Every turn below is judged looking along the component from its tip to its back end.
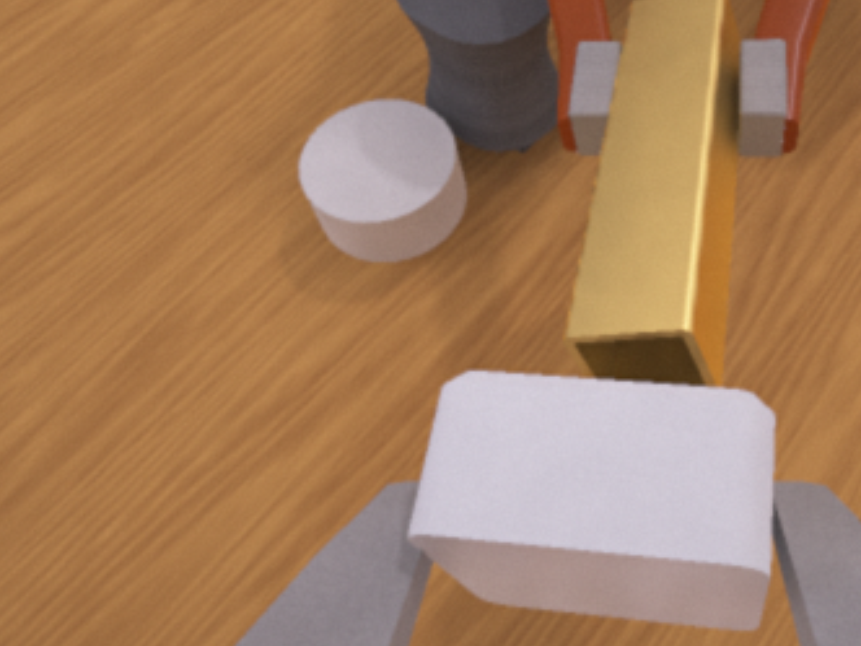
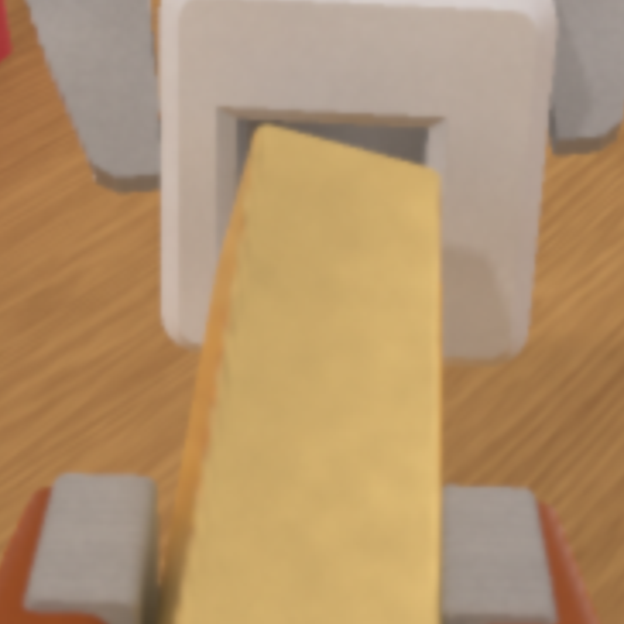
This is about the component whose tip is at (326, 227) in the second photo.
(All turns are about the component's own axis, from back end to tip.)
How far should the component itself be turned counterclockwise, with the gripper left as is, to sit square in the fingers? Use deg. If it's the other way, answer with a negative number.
-13
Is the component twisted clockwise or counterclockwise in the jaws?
Counterclockwise
